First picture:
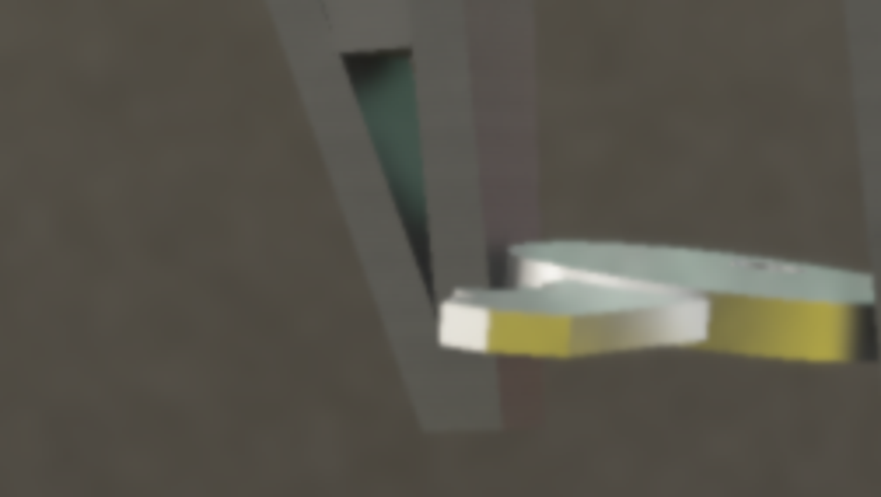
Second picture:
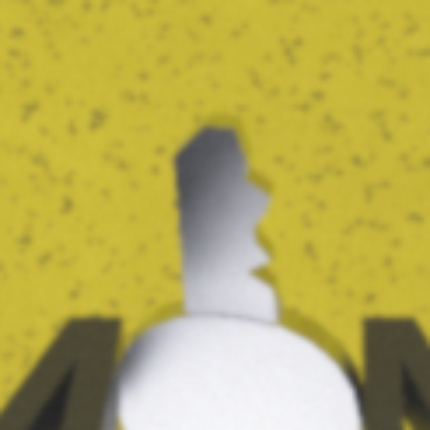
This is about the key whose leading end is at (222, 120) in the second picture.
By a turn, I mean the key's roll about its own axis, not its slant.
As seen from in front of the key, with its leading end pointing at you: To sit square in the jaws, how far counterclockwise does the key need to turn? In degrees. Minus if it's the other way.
+10.6
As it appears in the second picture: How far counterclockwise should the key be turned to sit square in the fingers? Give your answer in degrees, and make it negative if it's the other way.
+10.6
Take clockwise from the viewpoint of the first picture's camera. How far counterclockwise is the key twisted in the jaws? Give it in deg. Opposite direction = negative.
-10.6
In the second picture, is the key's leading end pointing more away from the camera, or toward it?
toward
